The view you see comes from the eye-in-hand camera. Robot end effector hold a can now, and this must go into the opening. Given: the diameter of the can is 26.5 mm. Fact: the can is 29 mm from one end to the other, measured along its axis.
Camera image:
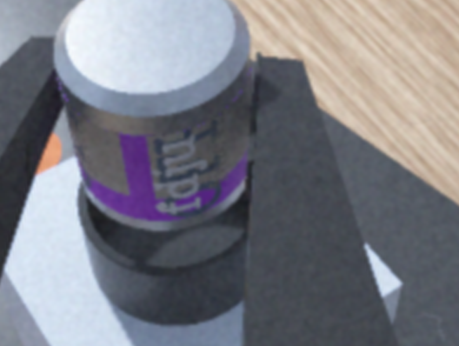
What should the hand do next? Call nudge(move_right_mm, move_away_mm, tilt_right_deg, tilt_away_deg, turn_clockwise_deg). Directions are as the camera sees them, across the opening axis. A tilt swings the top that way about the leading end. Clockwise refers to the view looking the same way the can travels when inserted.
nudge(0.2, 1.4, 1, -1, 0)
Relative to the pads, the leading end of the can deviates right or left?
Right
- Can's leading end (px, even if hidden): (167,166)
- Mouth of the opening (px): (171,193)
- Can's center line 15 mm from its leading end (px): (158,100)
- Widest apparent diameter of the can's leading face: 146 px
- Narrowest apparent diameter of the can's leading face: 114 px
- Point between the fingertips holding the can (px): (166,61)
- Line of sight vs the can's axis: 39°
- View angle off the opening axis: 36°
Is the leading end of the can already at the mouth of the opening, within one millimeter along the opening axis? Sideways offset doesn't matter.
No
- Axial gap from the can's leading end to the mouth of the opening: 0.0090 m
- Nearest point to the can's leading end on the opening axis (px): (167,159)
